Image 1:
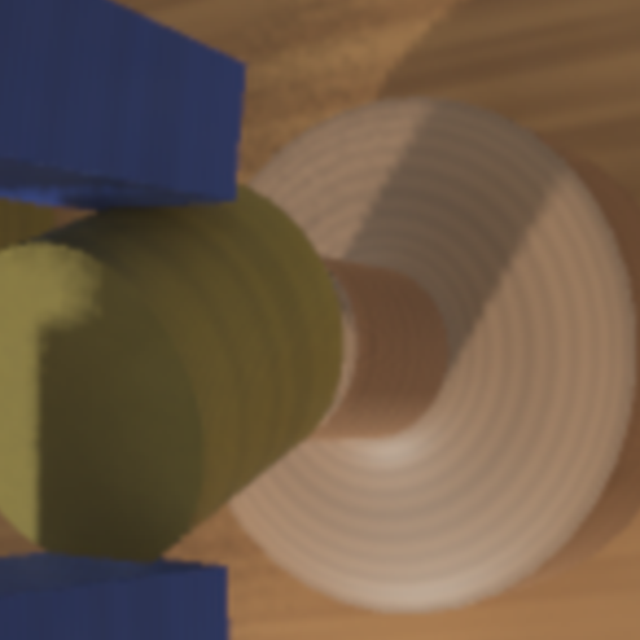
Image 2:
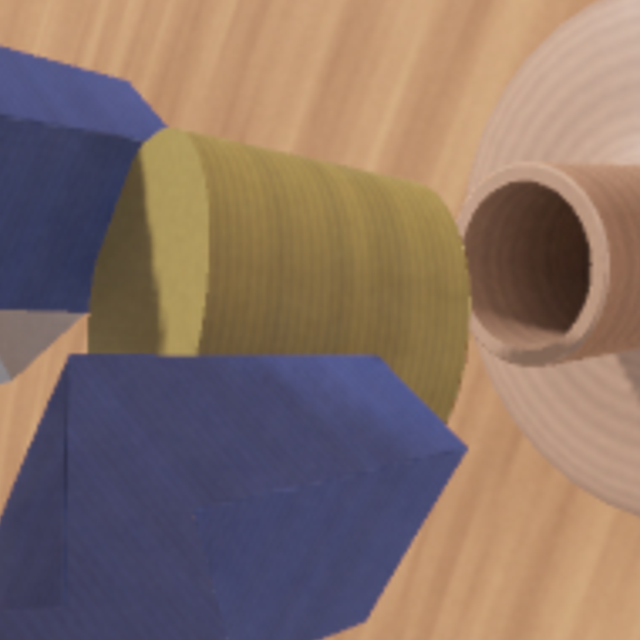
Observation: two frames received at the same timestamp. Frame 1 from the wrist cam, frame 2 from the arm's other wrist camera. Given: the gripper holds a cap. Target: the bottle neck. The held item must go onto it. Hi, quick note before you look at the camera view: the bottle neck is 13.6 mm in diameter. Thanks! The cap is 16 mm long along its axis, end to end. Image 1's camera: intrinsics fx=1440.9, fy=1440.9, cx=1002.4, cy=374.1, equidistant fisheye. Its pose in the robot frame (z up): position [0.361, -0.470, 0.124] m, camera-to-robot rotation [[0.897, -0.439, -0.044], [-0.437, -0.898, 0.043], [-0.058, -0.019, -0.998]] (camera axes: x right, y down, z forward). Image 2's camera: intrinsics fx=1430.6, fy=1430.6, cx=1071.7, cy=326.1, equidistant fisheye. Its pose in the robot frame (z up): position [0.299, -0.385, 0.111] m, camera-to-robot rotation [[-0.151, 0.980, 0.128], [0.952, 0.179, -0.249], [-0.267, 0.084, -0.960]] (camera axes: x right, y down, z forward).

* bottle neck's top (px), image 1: (274, 345)
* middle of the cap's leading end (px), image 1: (220, 321)
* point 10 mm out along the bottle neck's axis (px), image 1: (194, 339)
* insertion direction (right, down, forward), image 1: [0.06, 0.02, 1.00]
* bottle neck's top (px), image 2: (523, 265)
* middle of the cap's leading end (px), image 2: (389, 334)
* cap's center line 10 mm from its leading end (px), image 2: (242, 313)
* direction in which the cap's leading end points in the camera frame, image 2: [0.53, 0.12, 0.84]
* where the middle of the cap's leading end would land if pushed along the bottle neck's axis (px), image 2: (510, 318)
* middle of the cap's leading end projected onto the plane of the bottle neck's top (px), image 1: (316, 330)
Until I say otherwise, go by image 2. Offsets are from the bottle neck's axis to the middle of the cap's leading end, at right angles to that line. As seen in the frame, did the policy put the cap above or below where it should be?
Below
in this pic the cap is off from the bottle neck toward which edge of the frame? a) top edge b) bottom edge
b
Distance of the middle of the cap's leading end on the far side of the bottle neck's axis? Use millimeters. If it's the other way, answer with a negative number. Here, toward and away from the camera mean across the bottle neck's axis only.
1.5
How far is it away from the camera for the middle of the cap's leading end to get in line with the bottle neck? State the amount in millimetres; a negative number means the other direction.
-1.5
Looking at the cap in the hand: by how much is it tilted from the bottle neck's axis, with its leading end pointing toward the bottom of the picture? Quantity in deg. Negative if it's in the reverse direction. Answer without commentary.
13
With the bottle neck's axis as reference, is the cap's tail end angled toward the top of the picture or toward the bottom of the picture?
up
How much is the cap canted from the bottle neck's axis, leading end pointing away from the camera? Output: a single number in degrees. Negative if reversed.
-16
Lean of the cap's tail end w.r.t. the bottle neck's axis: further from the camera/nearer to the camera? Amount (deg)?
16 degrees further
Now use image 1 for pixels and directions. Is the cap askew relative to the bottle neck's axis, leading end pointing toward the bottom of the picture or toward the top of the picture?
up
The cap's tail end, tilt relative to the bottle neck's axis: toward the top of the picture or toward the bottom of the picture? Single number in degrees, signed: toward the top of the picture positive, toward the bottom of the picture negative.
-20
